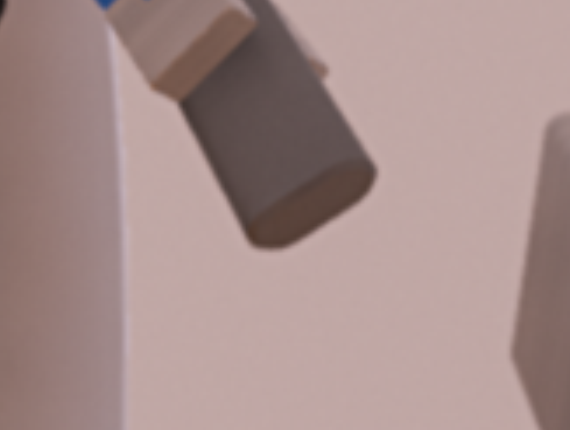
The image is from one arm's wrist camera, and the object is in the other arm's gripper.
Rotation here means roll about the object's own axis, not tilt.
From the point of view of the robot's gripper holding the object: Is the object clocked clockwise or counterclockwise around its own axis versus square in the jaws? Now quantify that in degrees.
counterclockwise, 11°
